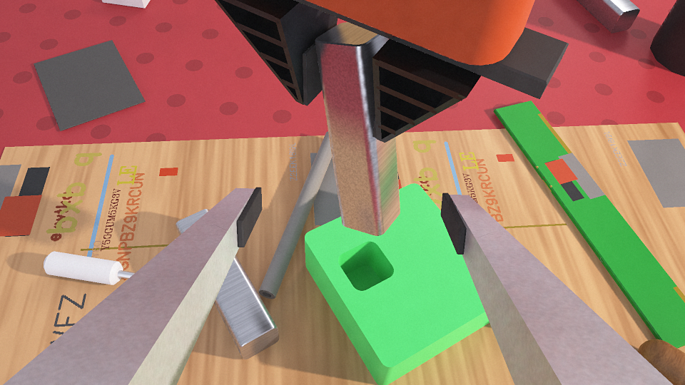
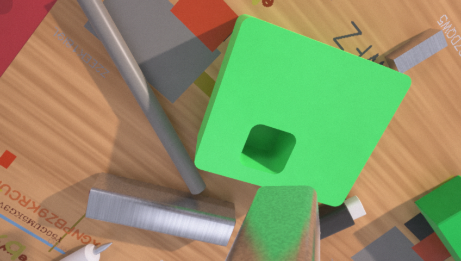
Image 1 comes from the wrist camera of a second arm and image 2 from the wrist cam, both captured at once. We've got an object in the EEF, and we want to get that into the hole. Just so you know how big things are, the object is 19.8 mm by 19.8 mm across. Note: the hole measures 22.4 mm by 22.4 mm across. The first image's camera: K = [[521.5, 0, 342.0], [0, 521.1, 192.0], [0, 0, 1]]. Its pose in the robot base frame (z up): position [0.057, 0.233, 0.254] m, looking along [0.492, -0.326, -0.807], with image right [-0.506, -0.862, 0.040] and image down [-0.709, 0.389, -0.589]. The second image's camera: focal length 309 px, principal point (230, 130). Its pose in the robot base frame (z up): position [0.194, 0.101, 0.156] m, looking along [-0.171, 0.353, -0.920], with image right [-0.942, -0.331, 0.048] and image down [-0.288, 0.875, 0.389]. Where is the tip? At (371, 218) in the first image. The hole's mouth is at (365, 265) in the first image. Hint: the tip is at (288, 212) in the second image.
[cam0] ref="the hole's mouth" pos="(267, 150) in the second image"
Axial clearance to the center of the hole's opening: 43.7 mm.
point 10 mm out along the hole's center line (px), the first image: (367, 255)
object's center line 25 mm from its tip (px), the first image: (366, 168)
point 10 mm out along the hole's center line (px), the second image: (271, 160)
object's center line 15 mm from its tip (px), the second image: (282, 238)
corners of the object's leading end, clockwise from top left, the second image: (257, 186), (315, 186), (319, 239), (263, 237)
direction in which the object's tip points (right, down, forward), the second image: [0.28, -0.24, 0.93]
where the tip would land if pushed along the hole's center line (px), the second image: (267, 153)
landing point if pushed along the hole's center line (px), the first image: (363, 267)

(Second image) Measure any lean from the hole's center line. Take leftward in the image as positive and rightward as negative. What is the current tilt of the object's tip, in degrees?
-15°

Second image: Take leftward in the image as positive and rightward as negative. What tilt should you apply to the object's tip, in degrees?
15°

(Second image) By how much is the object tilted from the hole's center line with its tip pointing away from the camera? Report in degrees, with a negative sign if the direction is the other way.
15

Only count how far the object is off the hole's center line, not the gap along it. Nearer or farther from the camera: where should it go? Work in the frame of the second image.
nearer

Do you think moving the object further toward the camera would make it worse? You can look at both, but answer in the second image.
No

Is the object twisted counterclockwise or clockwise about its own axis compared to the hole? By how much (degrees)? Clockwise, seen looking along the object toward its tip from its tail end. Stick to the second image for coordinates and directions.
29° counterclockwise

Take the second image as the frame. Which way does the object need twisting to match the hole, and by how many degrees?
Clockwise, 29°
